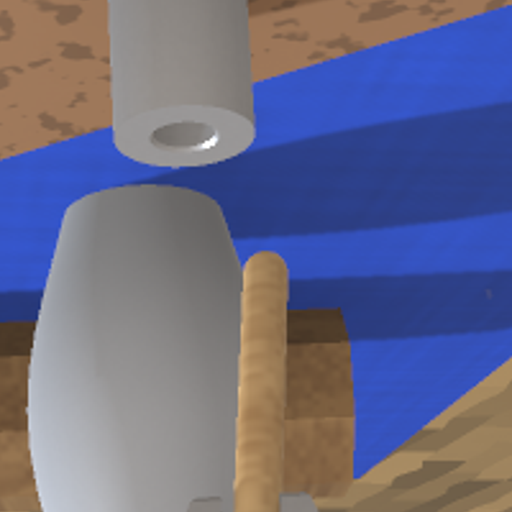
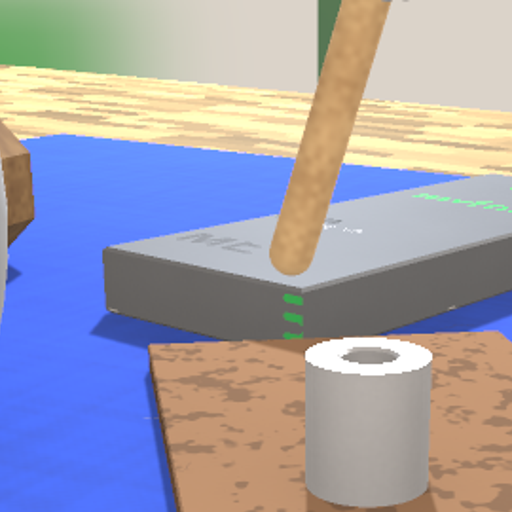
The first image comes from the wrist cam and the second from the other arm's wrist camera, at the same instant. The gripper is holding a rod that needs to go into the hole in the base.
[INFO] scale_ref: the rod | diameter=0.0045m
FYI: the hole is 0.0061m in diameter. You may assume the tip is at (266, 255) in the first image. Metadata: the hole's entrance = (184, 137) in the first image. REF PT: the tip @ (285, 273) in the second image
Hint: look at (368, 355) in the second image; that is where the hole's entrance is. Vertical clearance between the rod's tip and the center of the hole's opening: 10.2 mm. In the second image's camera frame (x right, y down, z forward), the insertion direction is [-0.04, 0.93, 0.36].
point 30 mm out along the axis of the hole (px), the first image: (199, 430)
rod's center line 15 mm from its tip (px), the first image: (262, 380)
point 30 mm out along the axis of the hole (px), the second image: (372, 73)
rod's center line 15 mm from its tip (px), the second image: (327, 132)
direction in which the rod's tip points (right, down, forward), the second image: [-0.33, 0.89, 0.31]
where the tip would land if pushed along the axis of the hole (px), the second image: (286, 368)
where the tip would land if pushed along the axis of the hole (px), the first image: (260, 162)
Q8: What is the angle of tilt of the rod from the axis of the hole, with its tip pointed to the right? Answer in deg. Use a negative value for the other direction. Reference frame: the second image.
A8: -16.8
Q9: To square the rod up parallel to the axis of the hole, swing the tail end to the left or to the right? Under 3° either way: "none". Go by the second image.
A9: left
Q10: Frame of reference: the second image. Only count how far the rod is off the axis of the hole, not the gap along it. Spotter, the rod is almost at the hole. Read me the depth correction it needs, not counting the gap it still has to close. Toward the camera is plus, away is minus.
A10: -5.2 mm
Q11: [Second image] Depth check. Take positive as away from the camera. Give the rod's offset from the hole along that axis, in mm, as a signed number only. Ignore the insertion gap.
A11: -5.2
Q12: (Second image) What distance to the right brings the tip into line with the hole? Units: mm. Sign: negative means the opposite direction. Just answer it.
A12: 8.9
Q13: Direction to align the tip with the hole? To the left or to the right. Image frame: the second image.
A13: right
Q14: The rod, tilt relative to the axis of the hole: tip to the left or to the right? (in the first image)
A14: right
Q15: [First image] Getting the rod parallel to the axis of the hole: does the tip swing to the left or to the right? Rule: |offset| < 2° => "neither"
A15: left
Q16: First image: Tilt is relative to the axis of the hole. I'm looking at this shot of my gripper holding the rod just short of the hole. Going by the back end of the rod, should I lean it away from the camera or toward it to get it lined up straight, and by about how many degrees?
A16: Away from the camera, 16.1°
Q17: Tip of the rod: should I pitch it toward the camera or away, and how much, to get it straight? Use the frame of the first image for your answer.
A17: Toward, 16.1°
